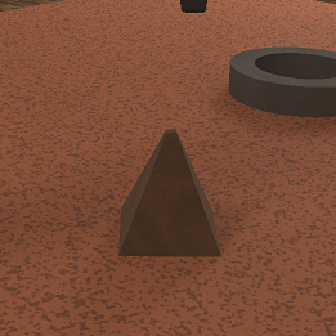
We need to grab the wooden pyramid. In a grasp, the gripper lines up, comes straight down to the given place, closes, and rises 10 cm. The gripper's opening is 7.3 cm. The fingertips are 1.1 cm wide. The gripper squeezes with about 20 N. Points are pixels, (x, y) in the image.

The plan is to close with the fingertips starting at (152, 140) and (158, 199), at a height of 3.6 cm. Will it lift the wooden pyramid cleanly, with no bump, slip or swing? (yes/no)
yes
